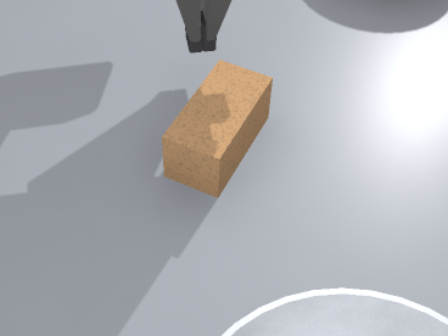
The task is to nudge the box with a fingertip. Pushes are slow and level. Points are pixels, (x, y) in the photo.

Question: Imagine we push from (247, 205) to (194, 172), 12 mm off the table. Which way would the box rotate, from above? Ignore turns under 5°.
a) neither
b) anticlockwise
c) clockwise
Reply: c

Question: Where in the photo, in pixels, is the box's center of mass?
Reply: (218, 126)

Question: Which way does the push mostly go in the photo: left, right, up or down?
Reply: left
